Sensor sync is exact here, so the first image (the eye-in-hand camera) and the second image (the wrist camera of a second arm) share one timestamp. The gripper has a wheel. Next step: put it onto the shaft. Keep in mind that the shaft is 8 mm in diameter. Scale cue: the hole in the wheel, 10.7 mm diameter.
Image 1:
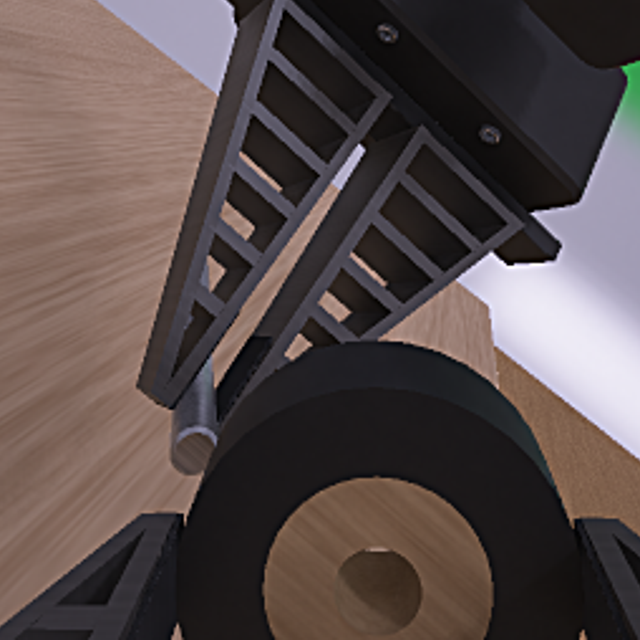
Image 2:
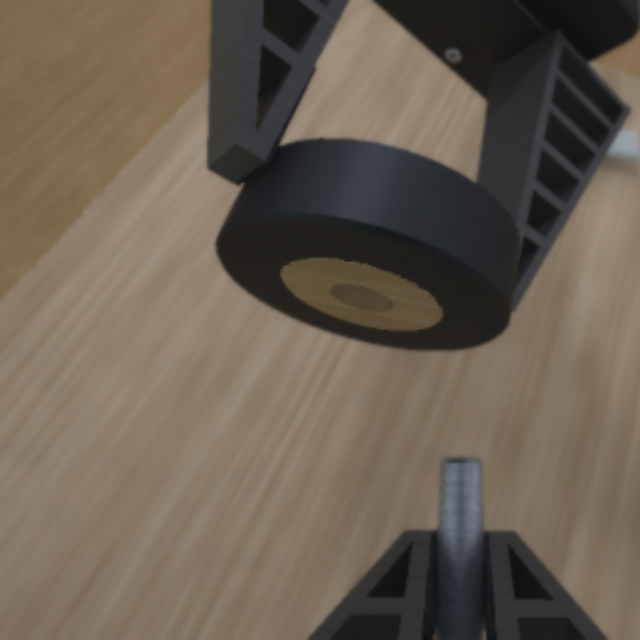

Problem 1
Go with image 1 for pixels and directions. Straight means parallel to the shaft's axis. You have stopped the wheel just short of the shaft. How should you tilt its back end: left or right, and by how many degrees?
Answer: Right, 15°

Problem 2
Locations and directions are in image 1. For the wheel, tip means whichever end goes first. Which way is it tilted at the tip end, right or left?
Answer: right

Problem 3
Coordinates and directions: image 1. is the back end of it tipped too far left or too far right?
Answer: left

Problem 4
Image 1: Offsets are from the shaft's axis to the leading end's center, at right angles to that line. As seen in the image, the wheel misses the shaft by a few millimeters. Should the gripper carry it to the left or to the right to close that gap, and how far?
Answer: To the left, 24.5 mm

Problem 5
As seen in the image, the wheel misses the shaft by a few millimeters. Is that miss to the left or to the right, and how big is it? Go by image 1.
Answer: To the right, 24.5 mm
